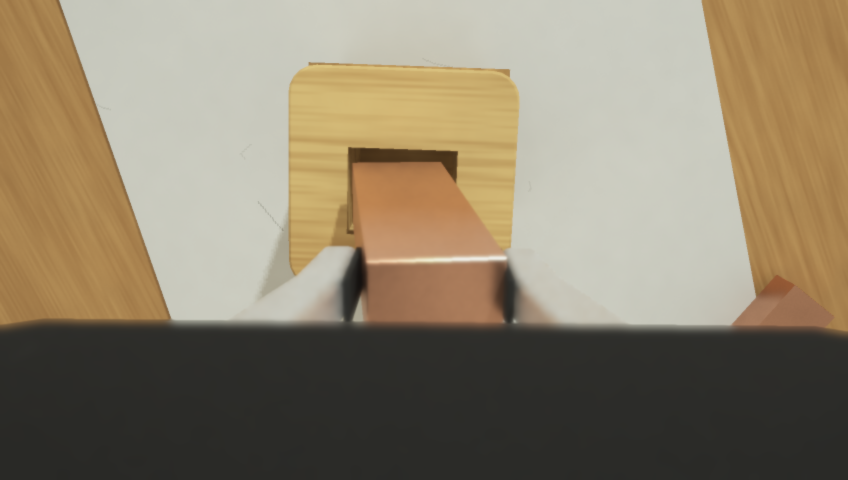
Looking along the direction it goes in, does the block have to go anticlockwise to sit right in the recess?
No
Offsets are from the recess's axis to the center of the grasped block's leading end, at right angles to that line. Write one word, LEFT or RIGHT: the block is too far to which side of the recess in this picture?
LEFT
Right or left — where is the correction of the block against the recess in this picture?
Right
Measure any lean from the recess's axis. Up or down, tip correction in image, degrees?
Down 6°
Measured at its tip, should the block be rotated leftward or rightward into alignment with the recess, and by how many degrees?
Rightward, 7°
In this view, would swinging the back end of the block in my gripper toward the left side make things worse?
No
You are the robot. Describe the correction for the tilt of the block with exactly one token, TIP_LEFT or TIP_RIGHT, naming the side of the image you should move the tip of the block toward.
TIP_RIGHT
